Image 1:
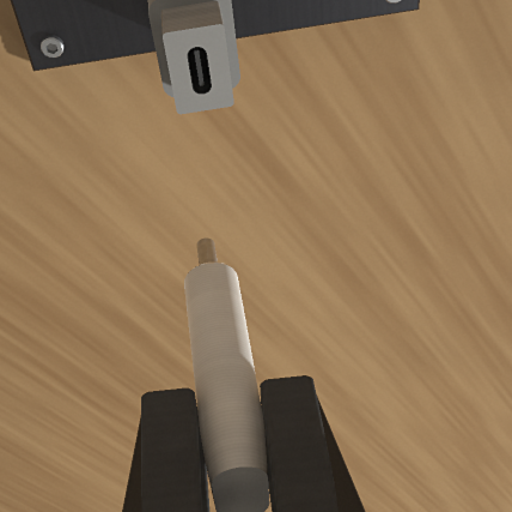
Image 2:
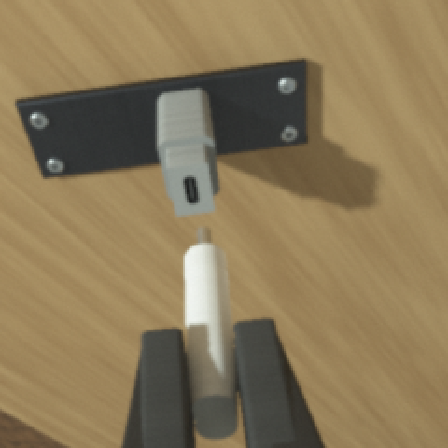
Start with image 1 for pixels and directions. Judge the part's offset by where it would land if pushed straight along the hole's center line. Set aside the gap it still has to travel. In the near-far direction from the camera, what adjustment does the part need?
Move it nearer the camera.
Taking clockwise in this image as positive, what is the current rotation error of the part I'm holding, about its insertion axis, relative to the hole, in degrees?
+3°
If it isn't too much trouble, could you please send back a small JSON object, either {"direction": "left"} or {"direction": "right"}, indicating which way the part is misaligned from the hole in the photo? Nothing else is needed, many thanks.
{"direction": "left"}
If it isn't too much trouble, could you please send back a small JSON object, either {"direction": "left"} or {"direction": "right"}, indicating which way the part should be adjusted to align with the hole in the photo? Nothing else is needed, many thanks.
{"direction": "right"}
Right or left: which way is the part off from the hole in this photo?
It's off to the left.
